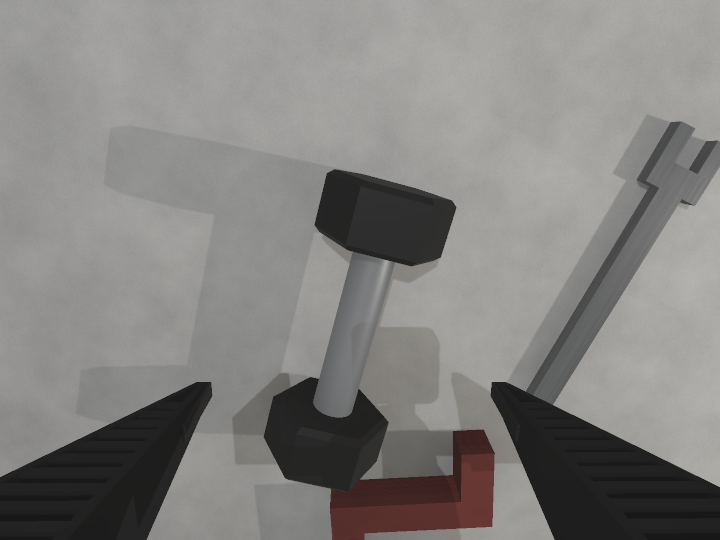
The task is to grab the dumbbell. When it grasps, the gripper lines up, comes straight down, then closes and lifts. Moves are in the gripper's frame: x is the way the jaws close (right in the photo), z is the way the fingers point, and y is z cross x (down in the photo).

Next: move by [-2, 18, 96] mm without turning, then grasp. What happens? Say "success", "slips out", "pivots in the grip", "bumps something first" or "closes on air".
slips out
